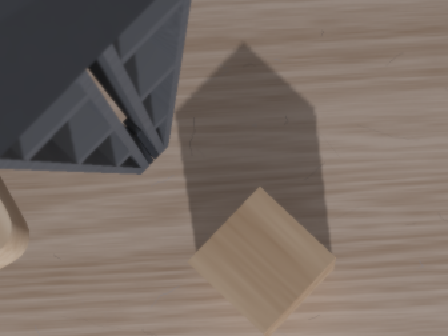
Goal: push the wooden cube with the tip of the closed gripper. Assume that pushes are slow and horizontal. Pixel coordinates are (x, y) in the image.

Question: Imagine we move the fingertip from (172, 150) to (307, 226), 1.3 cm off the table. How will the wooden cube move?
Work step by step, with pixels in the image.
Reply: In the image, it goes mostly right.
The center of mass is at (264, 265).
The push's line passes above the center of mass.
Pushing right, above the center of mass, turns it clockwise.
Answer: It slides, and turns clockwise by about 40° (seen from above).
